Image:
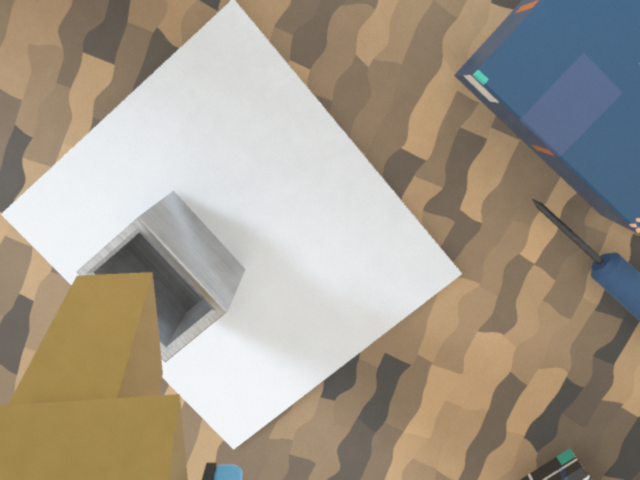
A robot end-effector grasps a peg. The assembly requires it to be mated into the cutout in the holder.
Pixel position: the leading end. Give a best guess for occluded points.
[121, 326]
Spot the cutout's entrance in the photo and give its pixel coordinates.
[151, 292]
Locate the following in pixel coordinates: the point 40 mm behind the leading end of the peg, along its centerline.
[81, 448]
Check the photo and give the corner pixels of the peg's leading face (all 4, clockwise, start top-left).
[76, 275], [152, 272], [163, 373], [92, 377]
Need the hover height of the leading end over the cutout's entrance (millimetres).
19.0 mm
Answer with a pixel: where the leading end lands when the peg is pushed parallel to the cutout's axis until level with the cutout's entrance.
[144, 298]
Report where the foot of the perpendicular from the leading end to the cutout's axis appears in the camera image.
[129, 319]
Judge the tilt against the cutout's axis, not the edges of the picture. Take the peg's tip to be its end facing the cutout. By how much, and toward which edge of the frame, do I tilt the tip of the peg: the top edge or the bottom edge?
8.6° toward the bottom edge
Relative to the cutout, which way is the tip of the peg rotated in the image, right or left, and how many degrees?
Left, 7.4 degrees
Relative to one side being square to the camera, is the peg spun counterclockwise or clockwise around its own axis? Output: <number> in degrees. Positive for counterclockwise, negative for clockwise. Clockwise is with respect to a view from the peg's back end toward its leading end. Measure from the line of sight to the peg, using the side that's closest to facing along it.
21.4
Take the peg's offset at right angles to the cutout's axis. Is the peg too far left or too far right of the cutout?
left
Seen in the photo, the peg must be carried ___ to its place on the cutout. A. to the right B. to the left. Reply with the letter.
A
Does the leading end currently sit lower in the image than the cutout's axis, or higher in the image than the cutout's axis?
Lower
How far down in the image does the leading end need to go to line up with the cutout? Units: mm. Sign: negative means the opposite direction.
-1.6
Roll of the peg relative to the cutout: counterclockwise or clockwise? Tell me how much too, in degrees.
Clockwise, 40.4°
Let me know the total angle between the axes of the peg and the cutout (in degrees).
11.4°
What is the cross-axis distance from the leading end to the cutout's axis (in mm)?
2.6 mm
